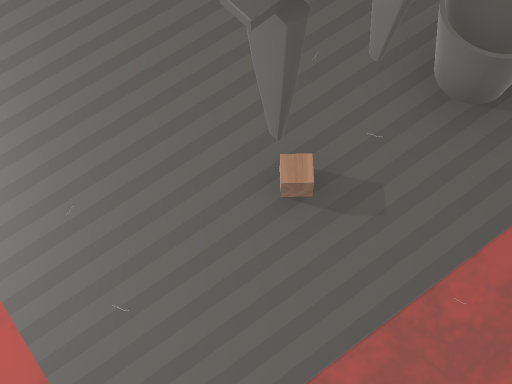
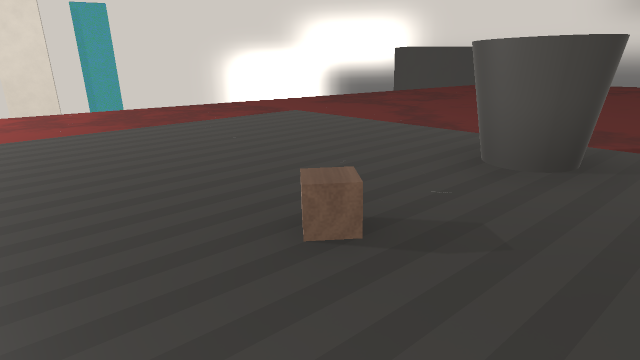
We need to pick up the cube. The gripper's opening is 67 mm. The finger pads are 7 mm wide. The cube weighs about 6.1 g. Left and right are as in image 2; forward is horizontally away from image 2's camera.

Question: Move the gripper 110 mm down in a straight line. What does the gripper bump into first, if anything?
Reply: Nothing
